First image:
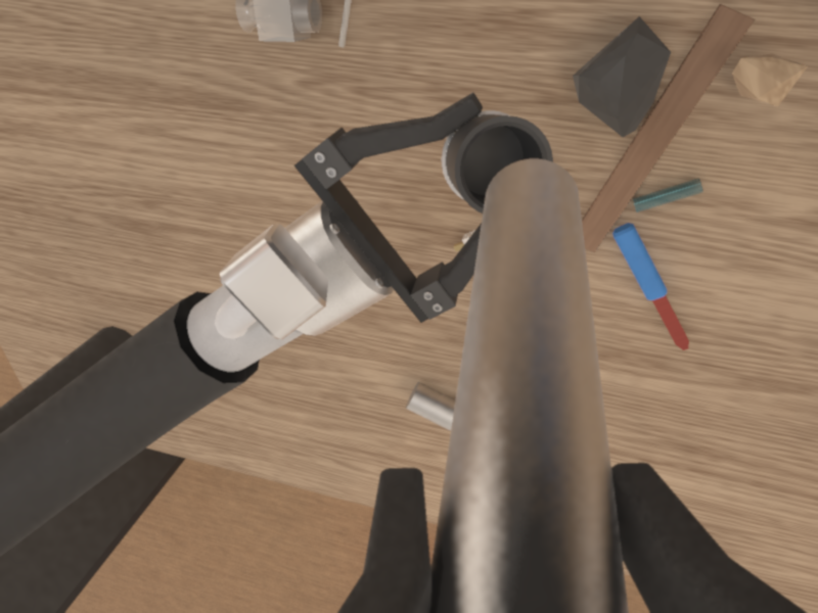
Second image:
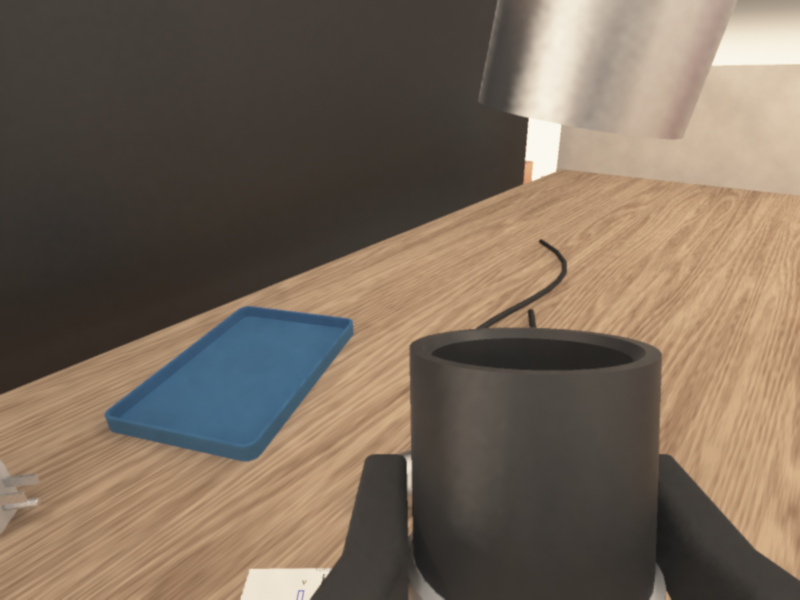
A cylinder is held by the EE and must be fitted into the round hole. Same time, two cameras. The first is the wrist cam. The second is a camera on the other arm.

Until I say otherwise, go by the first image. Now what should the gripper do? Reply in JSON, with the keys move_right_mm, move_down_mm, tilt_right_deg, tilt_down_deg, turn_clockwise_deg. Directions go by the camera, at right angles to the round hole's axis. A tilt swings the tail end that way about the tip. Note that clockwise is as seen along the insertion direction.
{"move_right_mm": -2.0, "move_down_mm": -6.6, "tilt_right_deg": 12, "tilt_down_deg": -20, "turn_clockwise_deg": 0}
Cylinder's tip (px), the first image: [530, 201]
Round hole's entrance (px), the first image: [504, 168]
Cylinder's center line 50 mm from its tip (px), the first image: [529, 302]
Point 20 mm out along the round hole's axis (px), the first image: [515, 175]
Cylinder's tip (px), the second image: [576, 116]
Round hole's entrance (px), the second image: [527, 345]
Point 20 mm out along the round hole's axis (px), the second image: [528, 219]
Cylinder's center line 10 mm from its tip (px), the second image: [597, 41]
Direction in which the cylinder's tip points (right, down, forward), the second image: [-0.14, 0.88, 0.46]
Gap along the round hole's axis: 35 mm
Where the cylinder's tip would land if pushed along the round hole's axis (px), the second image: [573, 347]
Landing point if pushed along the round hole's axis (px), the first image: [507, 185]
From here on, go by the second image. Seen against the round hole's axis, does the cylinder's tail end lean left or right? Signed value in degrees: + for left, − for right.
-15
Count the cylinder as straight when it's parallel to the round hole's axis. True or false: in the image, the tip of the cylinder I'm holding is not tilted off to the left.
False
